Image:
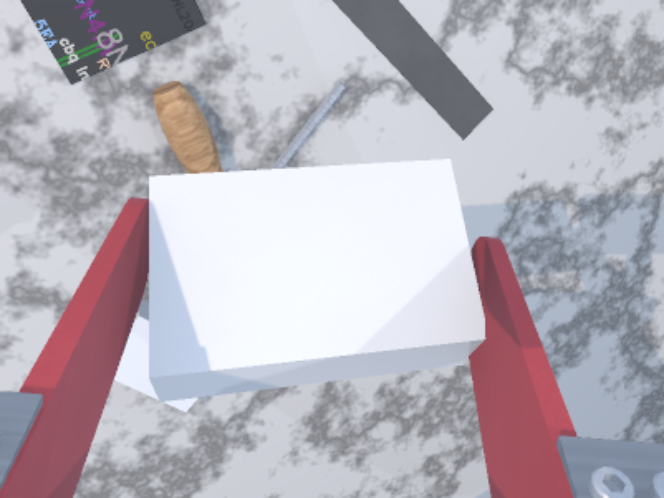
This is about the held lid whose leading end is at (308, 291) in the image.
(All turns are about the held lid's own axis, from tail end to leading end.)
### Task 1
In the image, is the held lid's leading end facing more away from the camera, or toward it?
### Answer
Away
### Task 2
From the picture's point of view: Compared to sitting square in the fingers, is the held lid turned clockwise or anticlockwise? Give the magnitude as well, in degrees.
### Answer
Anticlockwise, 12°
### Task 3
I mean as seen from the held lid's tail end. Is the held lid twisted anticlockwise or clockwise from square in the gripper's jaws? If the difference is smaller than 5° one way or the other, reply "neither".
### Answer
Anticlockwise
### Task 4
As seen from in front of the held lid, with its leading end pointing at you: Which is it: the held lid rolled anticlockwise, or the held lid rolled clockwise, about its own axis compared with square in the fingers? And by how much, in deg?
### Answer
Clockwise, 12°
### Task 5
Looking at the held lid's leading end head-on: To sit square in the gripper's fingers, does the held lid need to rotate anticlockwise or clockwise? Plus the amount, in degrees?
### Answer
Anticlockwise, 12°
